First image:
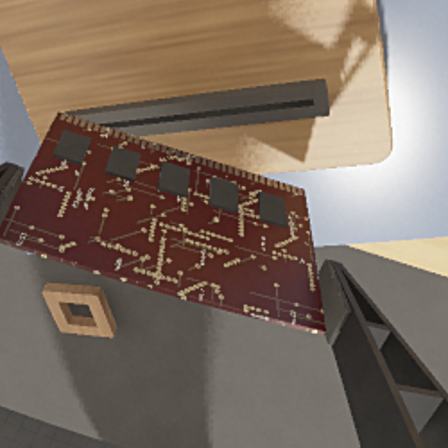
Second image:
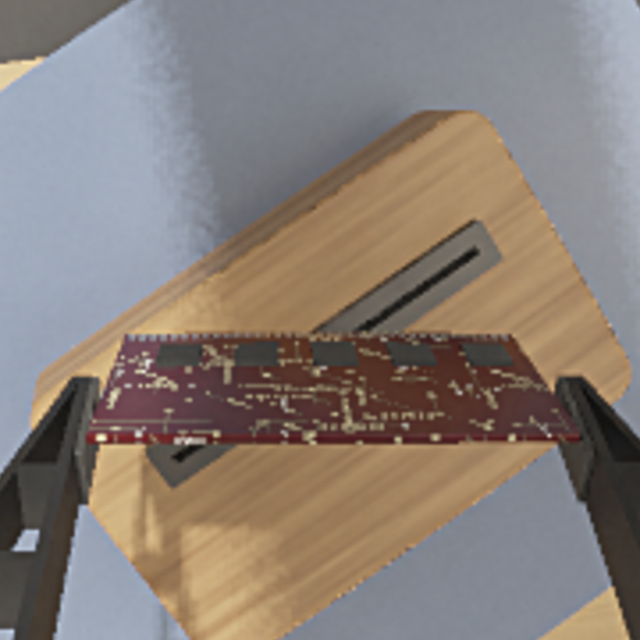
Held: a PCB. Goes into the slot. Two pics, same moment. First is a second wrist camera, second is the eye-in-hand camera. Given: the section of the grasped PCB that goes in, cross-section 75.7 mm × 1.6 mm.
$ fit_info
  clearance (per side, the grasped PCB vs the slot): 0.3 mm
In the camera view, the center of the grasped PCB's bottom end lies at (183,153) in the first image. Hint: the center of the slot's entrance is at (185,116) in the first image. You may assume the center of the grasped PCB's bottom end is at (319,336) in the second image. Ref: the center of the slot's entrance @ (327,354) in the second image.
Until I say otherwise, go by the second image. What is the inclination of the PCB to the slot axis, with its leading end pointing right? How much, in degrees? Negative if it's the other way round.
9
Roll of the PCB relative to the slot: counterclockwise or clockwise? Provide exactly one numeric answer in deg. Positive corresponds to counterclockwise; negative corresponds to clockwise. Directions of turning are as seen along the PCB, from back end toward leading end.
-33
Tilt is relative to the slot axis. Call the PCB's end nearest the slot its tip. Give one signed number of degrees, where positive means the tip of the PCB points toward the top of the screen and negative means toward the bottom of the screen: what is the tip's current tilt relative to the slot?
6
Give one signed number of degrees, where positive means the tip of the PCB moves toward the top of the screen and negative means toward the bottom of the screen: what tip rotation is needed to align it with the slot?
-6
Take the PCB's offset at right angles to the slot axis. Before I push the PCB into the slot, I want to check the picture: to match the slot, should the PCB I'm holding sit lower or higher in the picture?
lower
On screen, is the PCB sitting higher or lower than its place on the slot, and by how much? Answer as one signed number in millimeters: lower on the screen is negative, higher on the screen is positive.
+5.4 mm
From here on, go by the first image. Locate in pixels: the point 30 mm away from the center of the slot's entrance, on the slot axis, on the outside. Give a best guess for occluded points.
(157,176)
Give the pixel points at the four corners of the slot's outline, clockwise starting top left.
(76,126), (309,99), (310,106), (78,132)
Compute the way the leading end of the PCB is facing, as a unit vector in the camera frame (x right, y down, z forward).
[0.10, -0.50, 0.86]
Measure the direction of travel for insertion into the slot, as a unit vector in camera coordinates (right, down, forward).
[0.27, -0.53, 0.81]
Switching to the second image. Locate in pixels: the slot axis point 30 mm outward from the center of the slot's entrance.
(361,385)
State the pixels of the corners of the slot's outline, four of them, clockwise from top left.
(175,454), (470,248), (476,256), (181,462)
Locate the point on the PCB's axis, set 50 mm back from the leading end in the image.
(334,425)
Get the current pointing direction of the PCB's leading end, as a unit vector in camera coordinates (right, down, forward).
[0.01, -0.33, 0.94]
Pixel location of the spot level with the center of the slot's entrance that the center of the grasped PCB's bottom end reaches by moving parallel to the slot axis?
(310,328)
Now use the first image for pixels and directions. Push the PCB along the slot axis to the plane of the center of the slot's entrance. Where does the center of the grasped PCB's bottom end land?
(191,135)
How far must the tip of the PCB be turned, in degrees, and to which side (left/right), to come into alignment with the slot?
9 degrees, right
